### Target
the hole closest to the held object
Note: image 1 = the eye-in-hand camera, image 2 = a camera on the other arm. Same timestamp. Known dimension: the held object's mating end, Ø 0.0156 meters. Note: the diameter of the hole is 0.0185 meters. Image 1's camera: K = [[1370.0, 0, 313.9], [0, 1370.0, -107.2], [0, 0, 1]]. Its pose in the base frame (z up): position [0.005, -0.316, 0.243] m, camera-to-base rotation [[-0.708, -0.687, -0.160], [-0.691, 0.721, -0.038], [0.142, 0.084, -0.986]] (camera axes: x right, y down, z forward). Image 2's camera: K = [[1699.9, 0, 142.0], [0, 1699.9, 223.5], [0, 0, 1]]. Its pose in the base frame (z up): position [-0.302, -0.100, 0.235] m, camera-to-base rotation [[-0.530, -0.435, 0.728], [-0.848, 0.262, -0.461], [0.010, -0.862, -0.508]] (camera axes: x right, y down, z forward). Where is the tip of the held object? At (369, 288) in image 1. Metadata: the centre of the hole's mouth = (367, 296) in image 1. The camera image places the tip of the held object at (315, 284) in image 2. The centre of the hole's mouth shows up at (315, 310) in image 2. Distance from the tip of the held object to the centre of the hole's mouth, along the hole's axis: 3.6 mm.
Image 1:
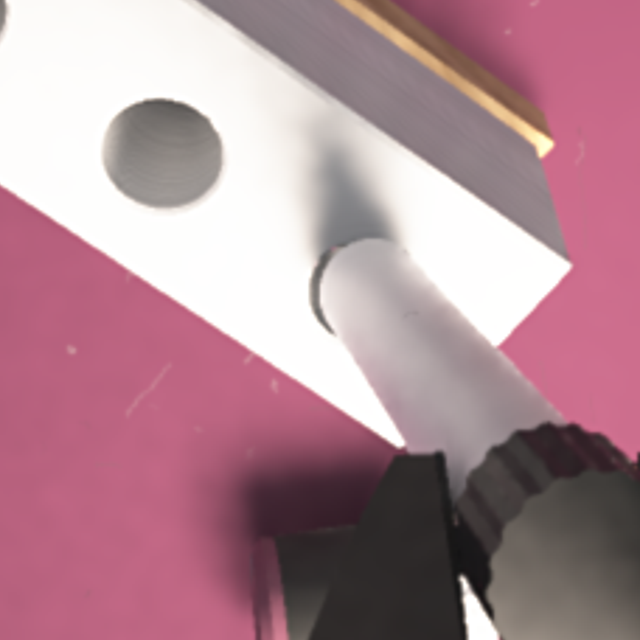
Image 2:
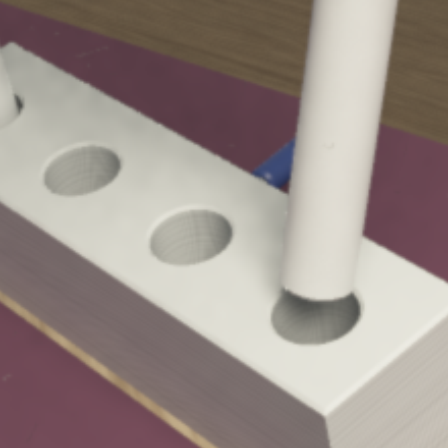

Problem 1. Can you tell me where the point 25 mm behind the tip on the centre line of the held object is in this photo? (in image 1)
(413, 345)

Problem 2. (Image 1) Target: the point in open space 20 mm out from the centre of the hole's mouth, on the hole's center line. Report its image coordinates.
(370, 379)

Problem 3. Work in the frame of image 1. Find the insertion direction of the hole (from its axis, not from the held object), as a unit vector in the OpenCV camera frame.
[0.02, -0.30, 0.96]

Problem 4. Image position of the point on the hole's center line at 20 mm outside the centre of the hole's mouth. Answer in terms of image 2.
(301, 237)

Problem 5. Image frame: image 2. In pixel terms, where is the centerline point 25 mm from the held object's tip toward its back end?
(331, 174)

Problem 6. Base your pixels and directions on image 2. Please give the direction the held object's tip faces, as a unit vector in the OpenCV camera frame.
[-0.07, 0.89, 0.46]

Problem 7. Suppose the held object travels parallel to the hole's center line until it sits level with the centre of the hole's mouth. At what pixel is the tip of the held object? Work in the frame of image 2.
(318, 297)

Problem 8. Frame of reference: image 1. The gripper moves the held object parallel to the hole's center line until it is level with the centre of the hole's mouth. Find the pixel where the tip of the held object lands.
(368, 274)

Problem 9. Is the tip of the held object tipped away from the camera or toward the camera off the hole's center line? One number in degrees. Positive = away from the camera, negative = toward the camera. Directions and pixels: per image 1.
16

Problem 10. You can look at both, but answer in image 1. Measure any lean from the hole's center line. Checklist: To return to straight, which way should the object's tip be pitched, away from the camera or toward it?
The tip should be pitched 16° toward the camera.

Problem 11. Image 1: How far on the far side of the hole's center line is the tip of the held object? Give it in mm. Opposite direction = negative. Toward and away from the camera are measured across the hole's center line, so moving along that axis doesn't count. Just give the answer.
-3.8

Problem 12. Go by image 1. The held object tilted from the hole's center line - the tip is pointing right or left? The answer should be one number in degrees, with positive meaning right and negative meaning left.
-13

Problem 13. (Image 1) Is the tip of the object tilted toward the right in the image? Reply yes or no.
no
